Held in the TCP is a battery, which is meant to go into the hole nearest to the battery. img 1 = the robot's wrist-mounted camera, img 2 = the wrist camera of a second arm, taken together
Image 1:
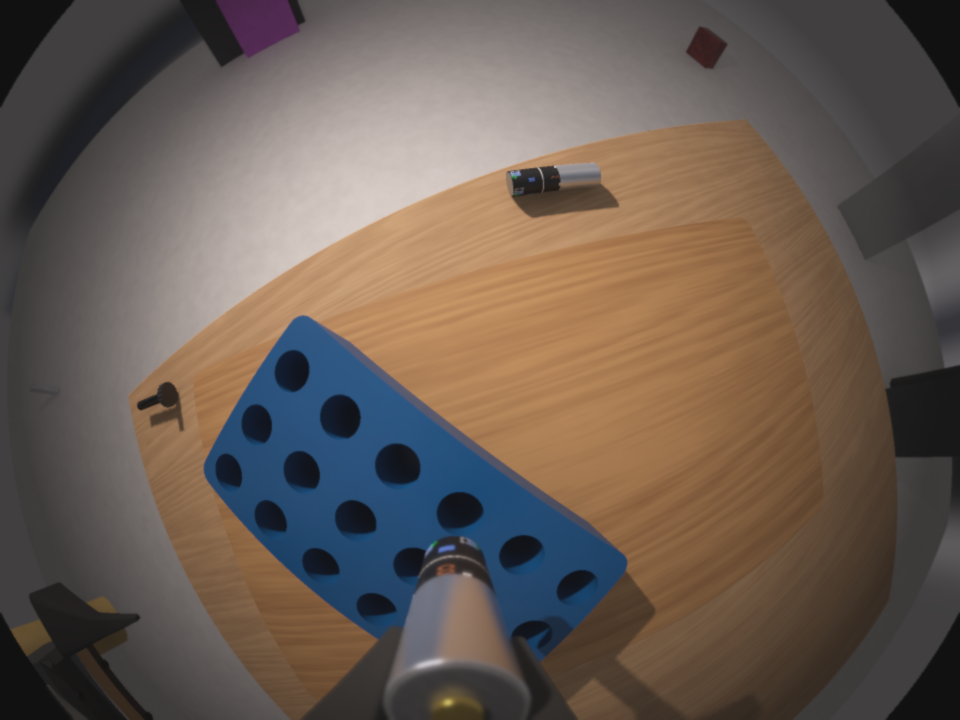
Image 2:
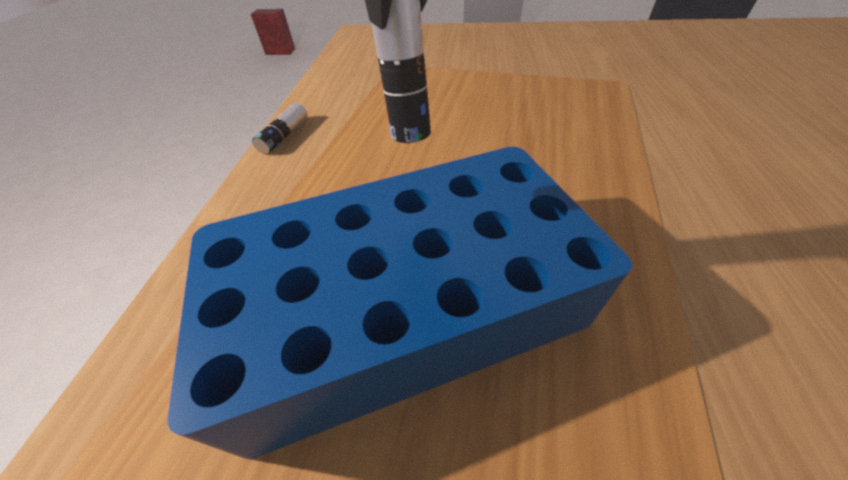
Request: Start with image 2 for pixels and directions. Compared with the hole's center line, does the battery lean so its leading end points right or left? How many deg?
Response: Right, 2.7°

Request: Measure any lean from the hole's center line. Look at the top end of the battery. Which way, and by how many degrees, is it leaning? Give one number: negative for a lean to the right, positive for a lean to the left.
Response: +2.7°

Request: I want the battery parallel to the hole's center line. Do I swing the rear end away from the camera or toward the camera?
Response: Toward

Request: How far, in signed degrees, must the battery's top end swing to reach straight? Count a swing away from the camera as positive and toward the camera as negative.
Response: -6.7°

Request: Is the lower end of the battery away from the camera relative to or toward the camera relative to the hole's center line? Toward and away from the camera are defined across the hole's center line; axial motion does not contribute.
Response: Toward

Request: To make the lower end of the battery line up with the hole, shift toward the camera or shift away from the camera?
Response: Away
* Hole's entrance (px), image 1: (460, 514)
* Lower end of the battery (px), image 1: (454, 563)
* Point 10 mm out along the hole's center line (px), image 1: (459, 521)
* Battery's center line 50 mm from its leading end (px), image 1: (455, 654)
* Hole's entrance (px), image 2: (411, 200)
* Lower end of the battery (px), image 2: (411, 134)
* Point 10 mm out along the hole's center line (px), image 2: (410, 186)
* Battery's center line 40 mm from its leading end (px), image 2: (398, 33)
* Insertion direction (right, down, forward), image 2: [0.04, 0.65, 0.76]
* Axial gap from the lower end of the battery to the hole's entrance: 0.0423 m
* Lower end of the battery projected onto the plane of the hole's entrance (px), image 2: (416, 202)
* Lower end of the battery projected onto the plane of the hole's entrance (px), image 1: (460, 521)

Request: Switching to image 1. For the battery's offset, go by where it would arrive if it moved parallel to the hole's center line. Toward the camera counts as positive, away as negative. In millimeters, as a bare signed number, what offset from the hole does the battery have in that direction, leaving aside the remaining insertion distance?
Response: -3.3
